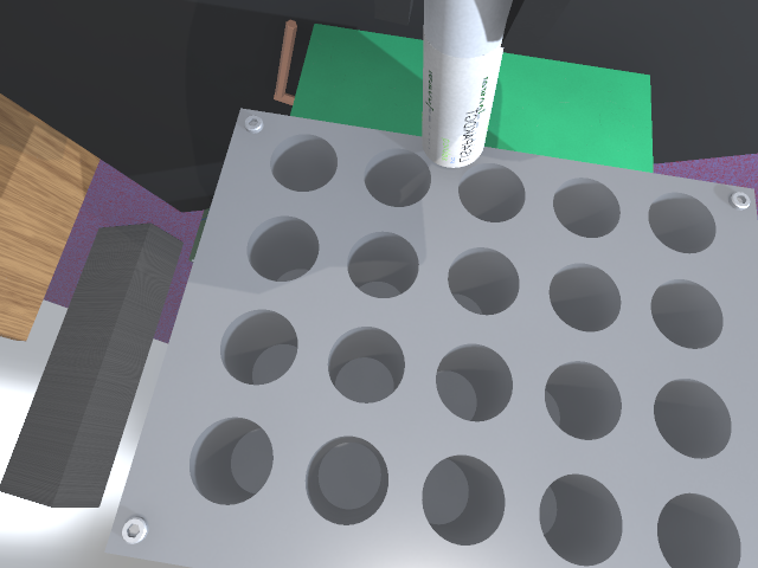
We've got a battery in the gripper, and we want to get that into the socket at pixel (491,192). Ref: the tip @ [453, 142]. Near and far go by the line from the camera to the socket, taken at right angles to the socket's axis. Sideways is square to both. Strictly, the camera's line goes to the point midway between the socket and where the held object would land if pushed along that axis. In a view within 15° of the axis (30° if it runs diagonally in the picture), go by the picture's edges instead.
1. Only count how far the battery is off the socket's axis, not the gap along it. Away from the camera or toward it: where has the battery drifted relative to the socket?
Away from it
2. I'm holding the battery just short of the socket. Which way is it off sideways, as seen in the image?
Left.
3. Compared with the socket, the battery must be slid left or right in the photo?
Right
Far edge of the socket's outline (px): [501, 165]
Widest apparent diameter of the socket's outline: 68 px
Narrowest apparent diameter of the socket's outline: 58 px
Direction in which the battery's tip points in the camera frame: [0.07, 0.36, 0.93]
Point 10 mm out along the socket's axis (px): [501, 173]
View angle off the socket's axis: 33°
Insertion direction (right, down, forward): [-0.04, 0.33, 0.94]
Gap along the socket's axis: 3 mm
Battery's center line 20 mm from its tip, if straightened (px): [466, 96]
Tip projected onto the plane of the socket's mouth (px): [451, 148]
